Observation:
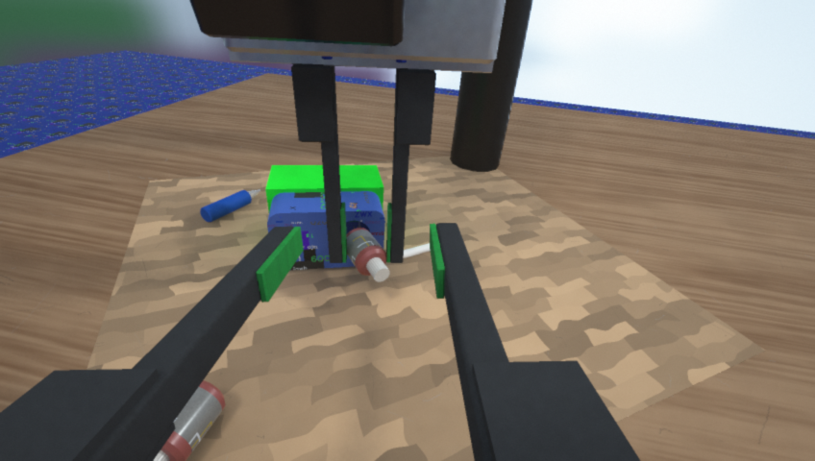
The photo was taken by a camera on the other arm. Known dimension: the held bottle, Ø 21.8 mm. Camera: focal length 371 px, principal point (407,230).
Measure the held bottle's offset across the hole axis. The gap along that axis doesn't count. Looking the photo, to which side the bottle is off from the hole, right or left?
Right
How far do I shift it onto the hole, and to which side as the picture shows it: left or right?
1.2 mm to the left
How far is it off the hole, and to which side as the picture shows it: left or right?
1.2 mm to the right
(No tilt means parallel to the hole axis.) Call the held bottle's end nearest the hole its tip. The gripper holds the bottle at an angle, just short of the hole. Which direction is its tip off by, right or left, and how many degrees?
Left, 18 degrees
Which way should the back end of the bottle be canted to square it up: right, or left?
It should be canted left.
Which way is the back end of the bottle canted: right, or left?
It's canted right.
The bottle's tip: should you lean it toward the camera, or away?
away
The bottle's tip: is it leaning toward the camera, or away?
toward
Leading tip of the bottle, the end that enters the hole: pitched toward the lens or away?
Toward the lens
